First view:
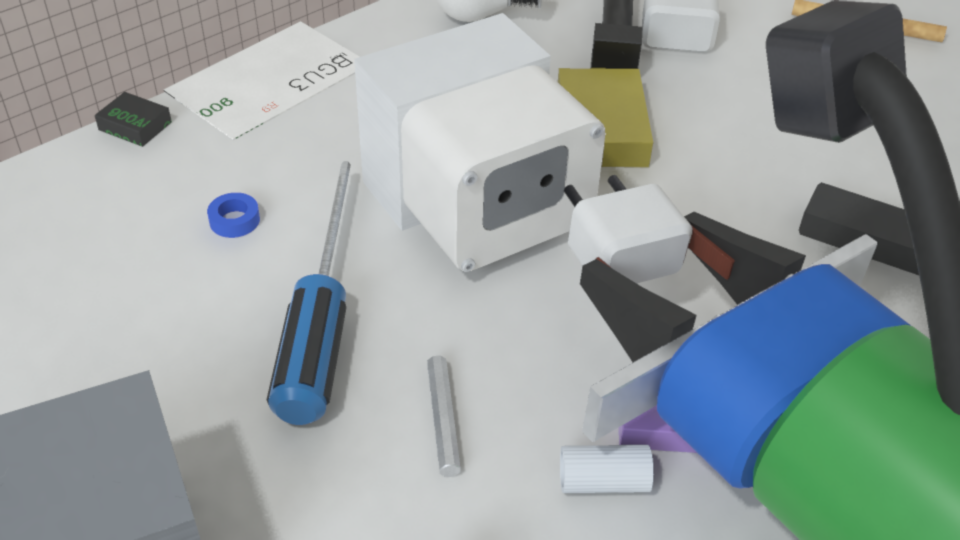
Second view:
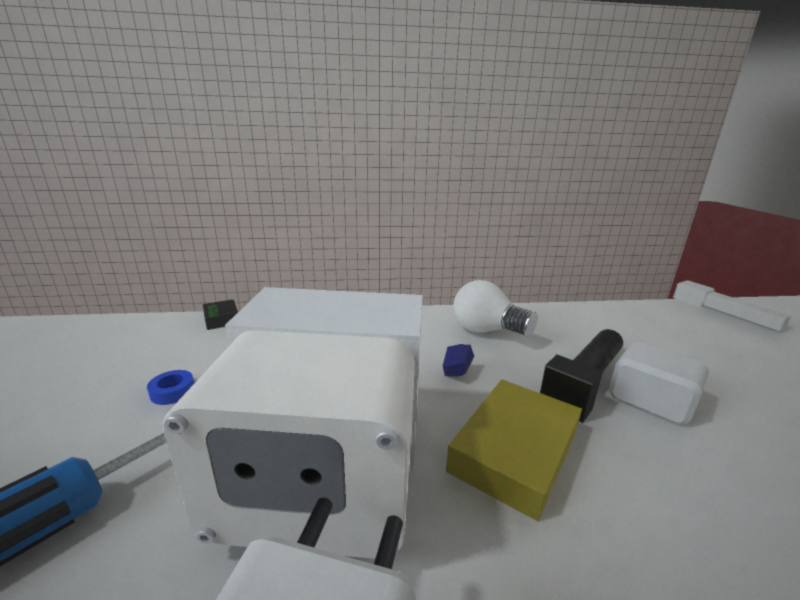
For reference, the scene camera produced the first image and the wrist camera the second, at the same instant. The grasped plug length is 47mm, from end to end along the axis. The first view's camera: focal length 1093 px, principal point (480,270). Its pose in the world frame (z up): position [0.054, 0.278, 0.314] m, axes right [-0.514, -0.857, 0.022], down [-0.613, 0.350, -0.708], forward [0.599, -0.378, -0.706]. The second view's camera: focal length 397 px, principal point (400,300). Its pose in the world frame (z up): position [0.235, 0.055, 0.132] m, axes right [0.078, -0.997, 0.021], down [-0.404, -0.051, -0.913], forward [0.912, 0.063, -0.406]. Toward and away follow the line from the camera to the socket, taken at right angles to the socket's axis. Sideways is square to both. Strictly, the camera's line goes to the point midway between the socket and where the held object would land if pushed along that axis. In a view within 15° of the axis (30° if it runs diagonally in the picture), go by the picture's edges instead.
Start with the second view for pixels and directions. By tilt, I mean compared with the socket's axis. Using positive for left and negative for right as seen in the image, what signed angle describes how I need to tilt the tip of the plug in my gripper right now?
8°
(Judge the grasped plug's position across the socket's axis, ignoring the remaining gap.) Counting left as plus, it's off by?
-24 mm
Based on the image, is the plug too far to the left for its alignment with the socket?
No
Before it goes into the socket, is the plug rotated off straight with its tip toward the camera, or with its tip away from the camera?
It's rotated with its tip toward the camera.
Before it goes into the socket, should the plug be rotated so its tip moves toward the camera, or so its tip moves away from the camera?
It should be rotated so its tip moves away from the camera.
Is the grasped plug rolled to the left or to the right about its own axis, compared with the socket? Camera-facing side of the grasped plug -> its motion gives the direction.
right
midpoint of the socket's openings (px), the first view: (525,188)
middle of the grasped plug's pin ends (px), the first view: (590,183)
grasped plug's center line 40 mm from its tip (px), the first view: (638,250)
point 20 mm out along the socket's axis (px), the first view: (554,219)
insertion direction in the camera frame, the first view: [-0.51, -0.61, 0.60]
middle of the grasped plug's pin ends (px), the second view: (360,510)
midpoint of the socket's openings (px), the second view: (277,473)
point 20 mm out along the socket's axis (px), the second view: (247,542)
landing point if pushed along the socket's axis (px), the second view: (364,485)
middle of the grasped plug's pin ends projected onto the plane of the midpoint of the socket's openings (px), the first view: (578,171)
